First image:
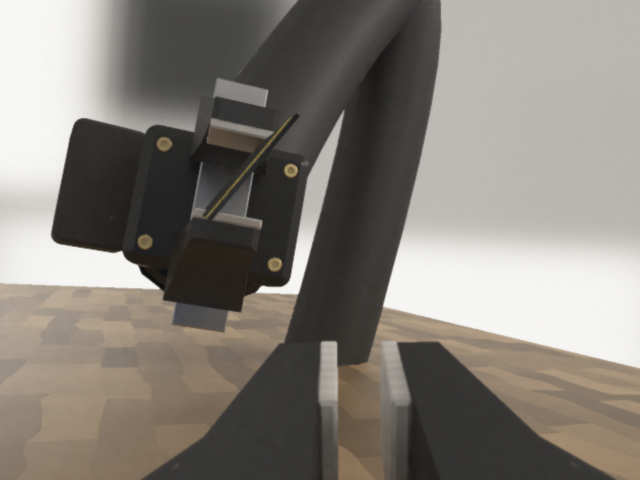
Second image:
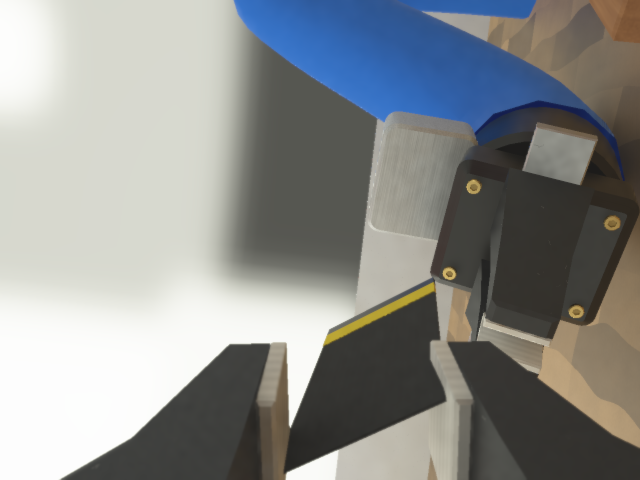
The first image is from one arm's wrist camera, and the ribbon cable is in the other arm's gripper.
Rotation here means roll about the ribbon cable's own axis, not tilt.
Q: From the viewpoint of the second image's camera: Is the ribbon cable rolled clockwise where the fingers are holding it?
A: No
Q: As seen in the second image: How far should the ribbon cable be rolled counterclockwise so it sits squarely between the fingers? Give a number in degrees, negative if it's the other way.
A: -29
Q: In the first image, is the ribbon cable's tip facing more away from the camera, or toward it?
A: Toward
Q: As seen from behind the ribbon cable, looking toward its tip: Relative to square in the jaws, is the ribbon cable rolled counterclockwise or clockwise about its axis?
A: Counterclockwise
